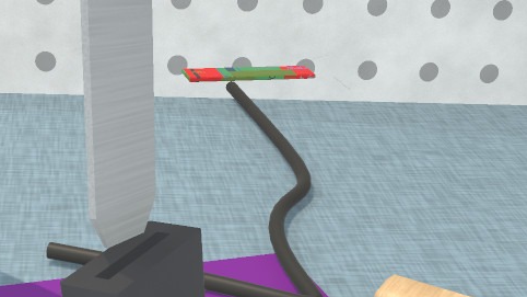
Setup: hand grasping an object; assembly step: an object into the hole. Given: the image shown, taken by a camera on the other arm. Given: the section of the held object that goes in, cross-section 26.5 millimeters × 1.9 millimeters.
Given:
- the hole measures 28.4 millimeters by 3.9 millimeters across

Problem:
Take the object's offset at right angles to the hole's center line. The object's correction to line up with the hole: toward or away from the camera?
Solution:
Toward
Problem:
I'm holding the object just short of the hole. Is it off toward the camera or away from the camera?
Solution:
It's off away from the camera.
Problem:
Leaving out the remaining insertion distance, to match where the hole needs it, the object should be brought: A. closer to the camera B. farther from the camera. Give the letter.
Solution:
A
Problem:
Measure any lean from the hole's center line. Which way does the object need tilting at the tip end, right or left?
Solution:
Right
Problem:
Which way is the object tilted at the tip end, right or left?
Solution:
Left
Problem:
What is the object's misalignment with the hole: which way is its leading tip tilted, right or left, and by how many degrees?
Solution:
Left, 4 degrees
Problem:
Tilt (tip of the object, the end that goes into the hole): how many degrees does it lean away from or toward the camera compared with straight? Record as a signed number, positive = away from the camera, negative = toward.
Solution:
-7°
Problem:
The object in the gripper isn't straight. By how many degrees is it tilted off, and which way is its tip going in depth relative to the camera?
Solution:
7°, tip toward the camera
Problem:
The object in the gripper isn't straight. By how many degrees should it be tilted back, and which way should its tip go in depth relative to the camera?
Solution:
7°, tip away from the camera
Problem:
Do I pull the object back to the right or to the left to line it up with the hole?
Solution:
right
